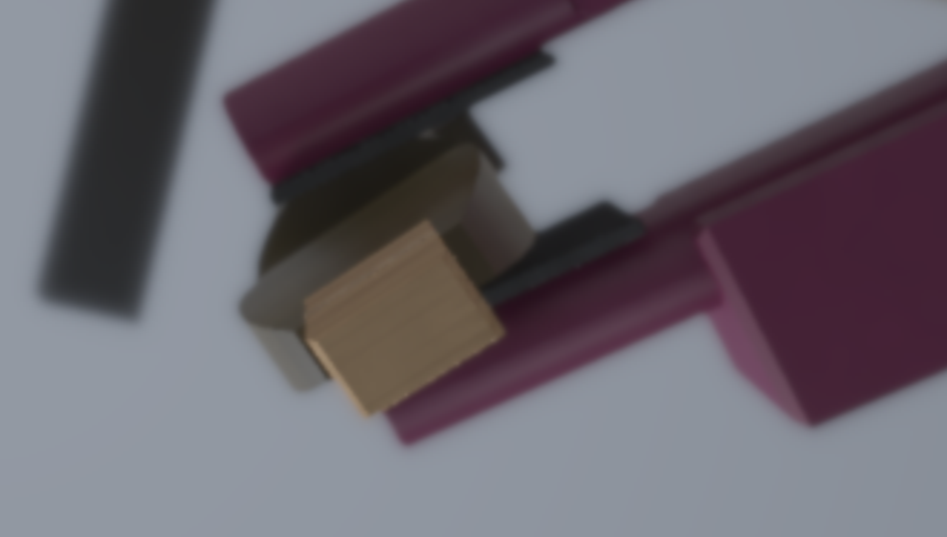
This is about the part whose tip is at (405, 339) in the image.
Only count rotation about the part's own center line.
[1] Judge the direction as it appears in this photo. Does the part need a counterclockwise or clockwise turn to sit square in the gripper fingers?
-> clockwise
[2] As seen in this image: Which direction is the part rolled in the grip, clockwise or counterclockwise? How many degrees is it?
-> counterclockwise, 7 degrees
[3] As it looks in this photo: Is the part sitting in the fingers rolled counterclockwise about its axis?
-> yes
